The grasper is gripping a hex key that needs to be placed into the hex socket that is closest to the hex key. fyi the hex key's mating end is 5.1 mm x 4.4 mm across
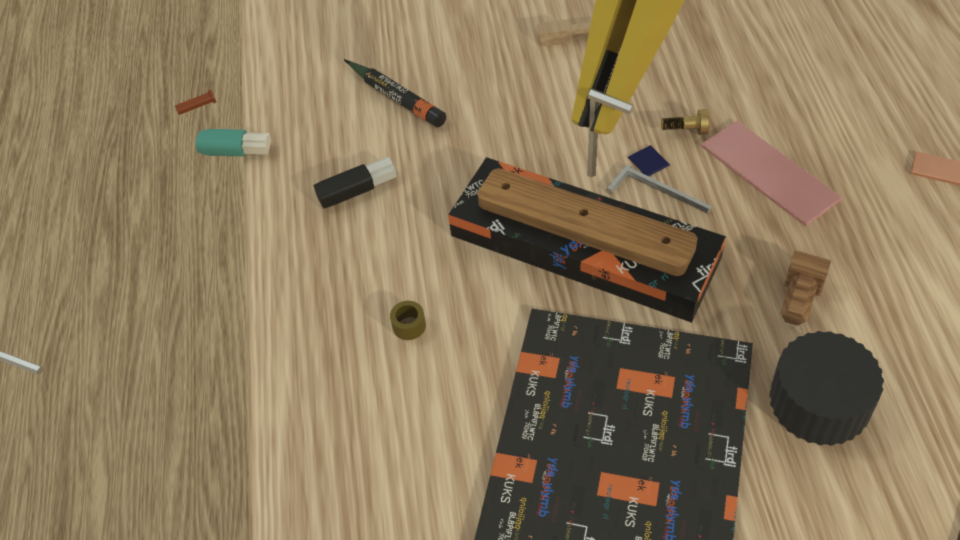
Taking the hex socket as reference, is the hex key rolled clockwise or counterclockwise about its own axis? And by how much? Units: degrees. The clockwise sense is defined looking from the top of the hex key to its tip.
Hard to tell from this view: somewhere between 22° clockwise and 10° counterclockwise. I'd look again from closer, or from another side.

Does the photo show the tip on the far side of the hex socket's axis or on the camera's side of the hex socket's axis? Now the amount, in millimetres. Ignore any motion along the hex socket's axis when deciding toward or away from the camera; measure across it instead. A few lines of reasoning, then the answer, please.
Tip at (591, 174), hex socket at (583, 212)
Gap along the axis ≈ 32.7 mm
Pushed straight in, it lands at (590, 214)
Its miss has a component of 2.1 px towards the camera
Scale that way ≈ 1.43 px/mm
Offset = 2.1 / 1.43 = 1.5 mm
So: 1.5 mm to the camera's side
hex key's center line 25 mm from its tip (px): (593, 140)
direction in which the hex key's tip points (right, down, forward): [0.05, 0.60, 0.80]
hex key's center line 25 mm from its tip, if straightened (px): (592, 140)
